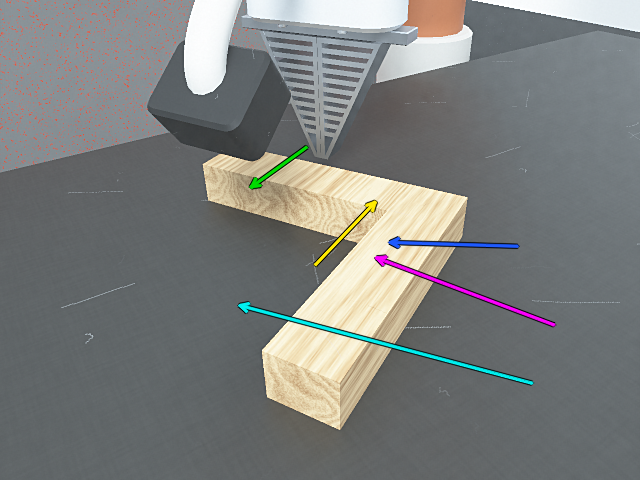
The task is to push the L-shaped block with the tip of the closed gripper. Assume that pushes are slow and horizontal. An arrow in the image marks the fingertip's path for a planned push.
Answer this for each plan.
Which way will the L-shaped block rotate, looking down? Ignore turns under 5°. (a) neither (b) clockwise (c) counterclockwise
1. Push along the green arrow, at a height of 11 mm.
c
